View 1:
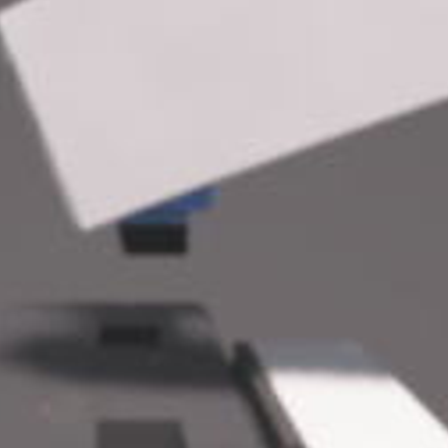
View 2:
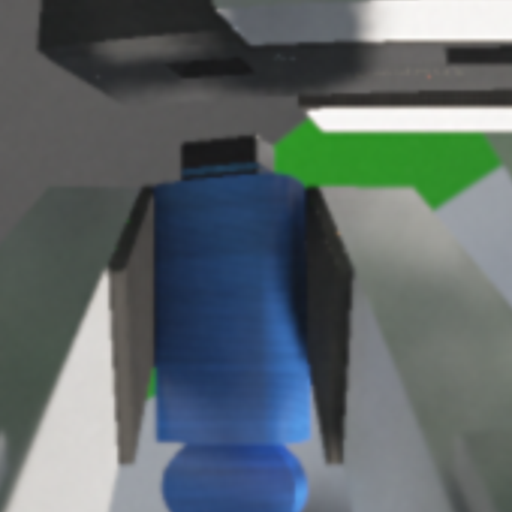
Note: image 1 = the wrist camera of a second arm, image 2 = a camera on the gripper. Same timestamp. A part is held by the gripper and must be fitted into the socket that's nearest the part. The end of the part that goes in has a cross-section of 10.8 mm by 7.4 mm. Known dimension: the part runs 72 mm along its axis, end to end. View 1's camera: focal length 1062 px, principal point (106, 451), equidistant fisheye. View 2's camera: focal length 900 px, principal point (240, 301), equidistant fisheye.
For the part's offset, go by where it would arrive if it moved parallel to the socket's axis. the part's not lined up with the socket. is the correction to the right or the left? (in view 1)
to the left
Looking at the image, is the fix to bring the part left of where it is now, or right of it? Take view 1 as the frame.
The fix is to bring it left.
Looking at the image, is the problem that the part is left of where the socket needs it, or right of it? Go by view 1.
It's right of it.
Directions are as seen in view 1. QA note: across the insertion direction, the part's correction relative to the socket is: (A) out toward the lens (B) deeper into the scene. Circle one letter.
B
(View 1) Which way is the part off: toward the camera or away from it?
Toward the camera, 3.6 mm.
